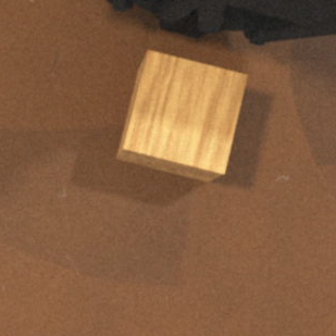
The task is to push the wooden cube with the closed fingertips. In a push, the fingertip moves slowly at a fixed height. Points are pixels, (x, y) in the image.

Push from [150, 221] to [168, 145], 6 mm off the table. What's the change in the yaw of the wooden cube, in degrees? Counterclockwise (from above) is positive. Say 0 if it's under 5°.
0
